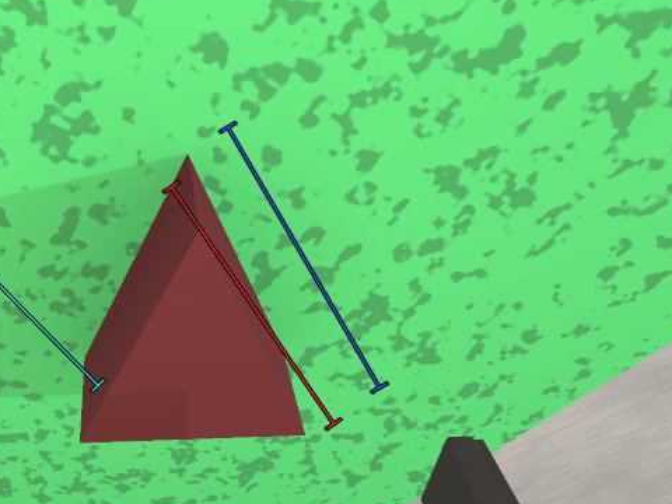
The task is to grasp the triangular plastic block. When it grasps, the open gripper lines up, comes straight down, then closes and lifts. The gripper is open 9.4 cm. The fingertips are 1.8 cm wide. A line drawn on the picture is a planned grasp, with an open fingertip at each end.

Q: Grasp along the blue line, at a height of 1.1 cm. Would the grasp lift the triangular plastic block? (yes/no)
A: no
